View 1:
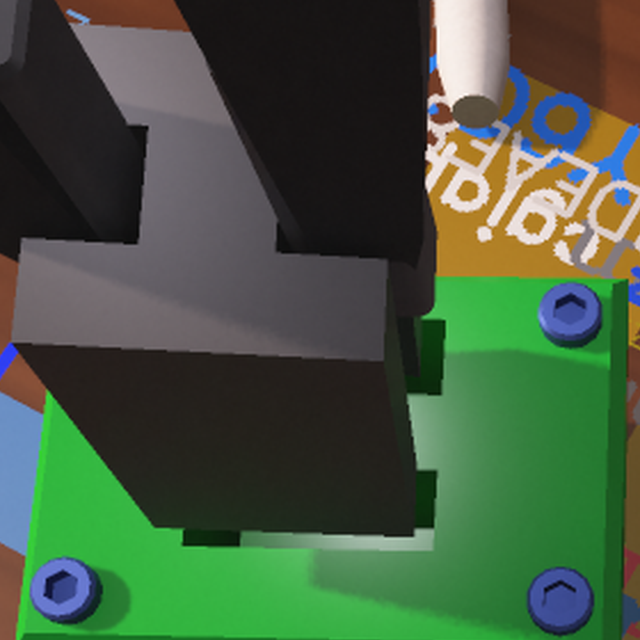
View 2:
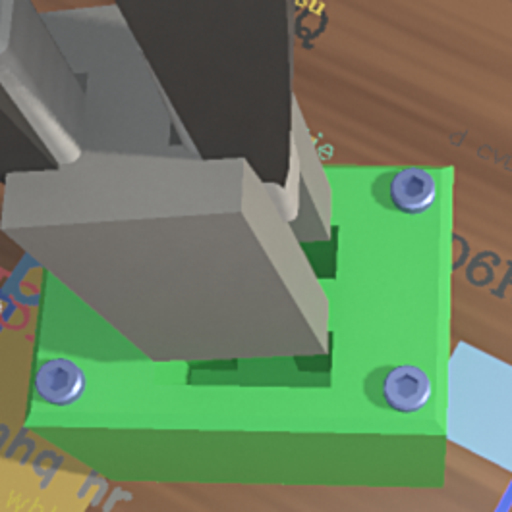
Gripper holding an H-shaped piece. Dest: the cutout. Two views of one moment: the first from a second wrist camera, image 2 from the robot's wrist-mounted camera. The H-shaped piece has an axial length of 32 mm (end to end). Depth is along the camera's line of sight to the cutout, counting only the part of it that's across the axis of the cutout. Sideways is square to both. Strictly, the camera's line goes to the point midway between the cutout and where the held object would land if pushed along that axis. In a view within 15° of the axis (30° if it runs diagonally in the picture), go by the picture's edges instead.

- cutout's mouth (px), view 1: [316, 430]
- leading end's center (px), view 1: [292, 413]
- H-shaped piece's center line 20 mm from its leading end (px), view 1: [248, 292]
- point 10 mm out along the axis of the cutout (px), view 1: [287, 380]
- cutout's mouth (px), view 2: [247, 303]
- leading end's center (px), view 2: [243, 275]
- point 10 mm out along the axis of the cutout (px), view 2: [230, 267]
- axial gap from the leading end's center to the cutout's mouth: 6 mm
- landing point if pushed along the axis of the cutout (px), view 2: [252, 295]
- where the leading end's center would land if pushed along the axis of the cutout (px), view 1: [309, 441]

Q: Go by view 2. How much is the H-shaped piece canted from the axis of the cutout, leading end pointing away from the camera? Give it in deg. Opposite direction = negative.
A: -3.2

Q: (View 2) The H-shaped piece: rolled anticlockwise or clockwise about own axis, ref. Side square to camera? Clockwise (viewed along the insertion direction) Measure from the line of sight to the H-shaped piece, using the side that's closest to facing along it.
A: clockwise

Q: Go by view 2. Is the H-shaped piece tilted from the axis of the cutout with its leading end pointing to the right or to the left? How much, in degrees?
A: right, 5.6°

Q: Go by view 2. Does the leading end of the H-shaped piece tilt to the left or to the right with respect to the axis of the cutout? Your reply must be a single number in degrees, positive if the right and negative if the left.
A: 5.6

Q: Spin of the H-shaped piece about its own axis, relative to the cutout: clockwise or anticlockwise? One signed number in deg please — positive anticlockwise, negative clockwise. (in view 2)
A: 1.3

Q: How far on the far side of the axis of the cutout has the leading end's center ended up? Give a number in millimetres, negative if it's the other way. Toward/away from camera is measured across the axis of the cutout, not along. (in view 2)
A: 1

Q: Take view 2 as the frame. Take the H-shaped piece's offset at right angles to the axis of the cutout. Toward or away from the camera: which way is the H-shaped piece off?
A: Away from the camera

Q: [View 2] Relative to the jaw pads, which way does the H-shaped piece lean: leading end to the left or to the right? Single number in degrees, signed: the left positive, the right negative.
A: -6.5
